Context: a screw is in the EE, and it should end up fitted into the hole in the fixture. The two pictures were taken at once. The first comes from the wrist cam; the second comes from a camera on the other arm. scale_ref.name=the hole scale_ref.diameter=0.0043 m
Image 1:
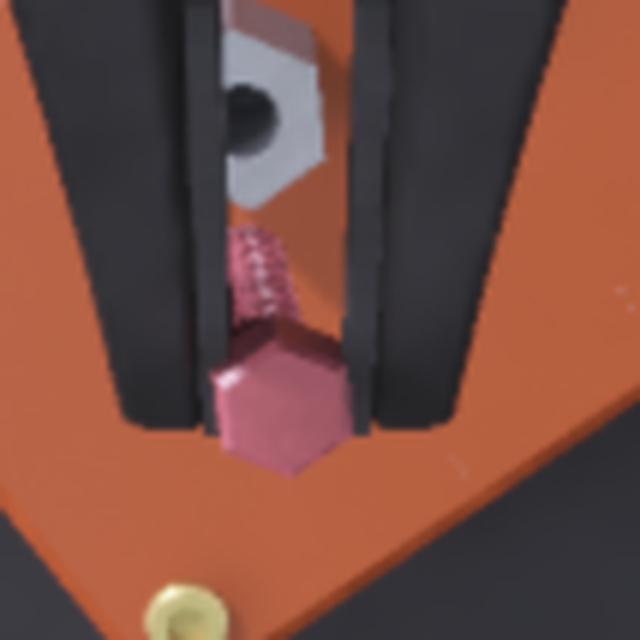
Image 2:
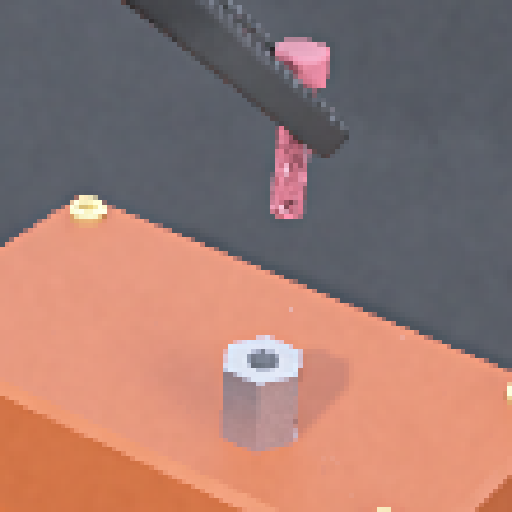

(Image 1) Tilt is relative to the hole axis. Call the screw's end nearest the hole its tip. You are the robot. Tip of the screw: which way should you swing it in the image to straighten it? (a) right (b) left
a
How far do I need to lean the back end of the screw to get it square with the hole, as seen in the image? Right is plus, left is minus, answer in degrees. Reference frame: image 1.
-4°
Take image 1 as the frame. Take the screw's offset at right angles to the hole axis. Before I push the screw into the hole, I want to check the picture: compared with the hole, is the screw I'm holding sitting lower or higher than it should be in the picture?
lower
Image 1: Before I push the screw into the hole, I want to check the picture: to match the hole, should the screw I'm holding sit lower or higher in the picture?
higher
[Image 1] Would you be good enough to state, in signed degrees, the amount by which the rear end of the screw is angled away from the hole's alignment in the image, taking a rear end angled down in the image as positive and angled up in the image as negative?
+4°
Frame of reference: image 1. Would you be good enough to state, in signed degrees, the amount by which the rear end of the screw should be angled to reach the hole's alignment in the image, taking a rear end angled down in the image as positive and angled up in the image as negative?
-4°
